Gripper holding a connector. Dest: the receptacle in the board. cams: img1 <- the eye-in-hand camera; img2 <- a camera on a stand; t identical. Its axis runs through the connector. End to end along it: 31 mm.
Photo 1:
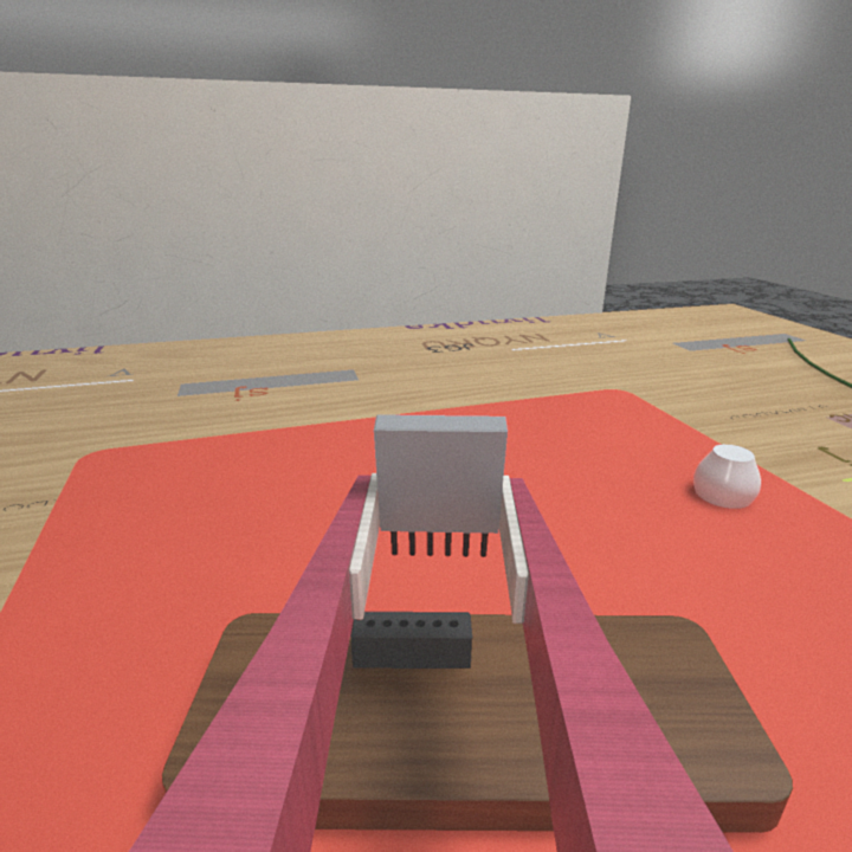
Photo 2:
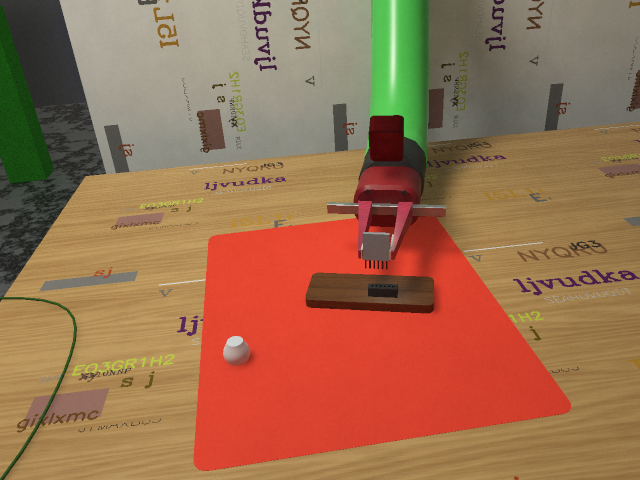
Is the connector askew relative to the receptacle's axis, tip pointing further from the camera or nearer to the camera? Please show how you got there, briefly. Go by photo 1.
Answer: If it were straight, the connector would be seen about 53° from end-on
It's seen about 43° from end-on
Its tail end leans 53 - 43 = 10° nearer to the camera, so its tip points further from the camera
Final answer: Further
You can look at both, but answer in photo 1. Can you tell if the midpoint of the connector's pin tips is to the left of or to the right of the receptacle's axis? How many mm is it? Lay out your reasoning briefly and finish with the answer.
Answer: Tip at (439, 554), receptacle at (411, 622)
Gap along the axis ≈ 17.5 mm
Pushed straight in, it lands at (437, 622)
Its miss has a component of 25.9 px to the right
Scale that way ≈ 4.76 px/mm
Offset = 25.9 / 4.76 = 5.4 mm
Final answer: 5.4 mm right
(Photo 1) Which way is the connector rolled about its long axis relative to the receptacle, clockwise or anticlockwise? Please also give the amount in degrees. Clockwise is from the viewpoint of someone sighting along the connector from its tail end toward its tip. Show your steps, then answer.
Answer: Across its tip, its midline runs from (392, 553) to (485, 555)
Matched to the receptacle, that would run from (392, 554) to (485, 554)
So it's rolled about 2° clockwise
Final answer: 2 degrees clockwise
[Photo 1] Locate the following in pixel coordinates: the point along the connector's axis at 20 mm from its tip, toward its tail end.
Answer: (439, 475)
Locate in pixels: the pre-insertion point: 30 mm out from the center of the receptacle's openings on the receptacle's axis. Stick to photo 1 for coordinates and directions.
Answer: (411, 500)
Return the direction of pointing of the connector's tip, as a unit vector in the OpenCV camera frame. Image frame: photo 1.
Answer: [0.00, 0.83, 0.56]
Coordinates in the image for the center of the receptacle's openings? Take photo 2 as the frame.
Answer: (382, 286)
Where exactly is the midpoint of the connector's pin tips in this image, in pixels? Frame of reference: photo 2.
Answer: (376, 268)
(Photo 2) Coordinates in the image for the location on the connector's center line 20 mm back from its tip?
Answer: (376, 246)
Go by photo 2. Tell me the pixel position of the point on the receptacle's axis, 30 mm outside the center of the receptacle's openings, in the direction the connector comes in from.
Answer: (382, 255)
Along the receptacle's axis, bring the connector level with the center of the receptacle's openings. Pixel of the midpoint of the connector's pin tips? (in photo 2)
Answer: (376, 285)
